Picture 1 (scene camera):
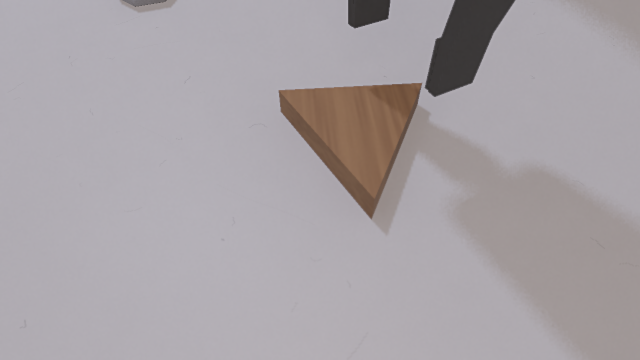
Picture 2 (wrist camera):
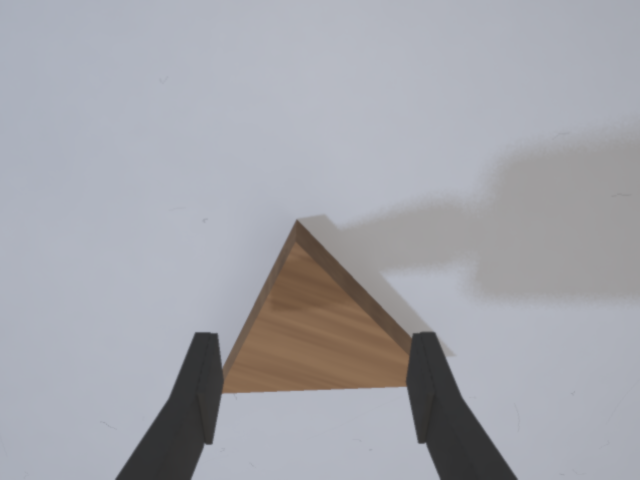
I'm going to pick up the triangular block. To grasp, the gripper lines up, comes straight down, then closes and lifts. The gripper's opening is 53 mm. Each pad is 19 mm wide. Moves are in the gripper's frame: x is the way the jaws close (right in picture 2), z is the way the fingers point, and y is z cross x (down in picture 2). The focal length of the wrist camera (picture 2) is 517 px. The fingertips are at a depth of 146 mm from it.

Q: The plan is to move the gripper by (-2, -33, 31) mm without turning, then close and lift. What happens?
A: The fingers miss it, and close on air.
